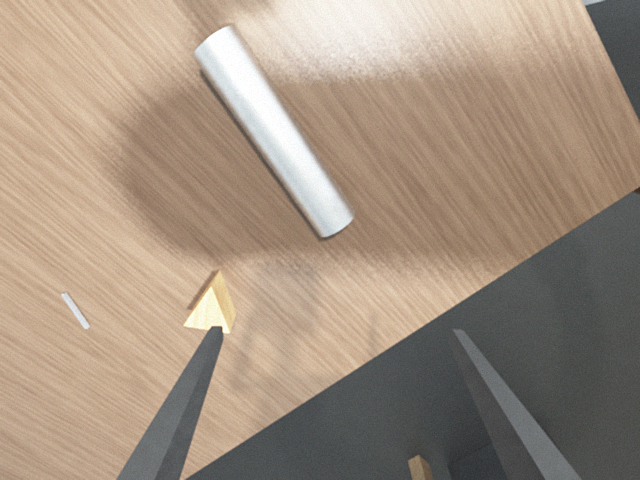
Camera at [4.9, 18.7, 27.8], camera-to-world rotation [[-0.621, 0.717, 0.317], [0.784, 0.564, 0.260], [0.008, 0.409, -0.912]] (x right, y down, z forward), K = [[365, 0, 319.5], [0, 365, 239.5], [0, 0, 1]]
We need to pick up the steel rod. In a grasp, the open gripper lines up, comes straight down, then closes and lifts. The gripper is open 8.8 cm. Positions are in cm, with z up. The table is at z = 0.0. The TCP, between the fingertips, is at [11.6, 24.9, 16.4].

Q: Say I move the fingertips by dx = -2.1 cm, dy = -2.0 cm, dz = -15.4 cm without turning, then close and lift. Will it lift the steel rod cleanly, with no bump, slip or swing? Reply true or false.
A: false
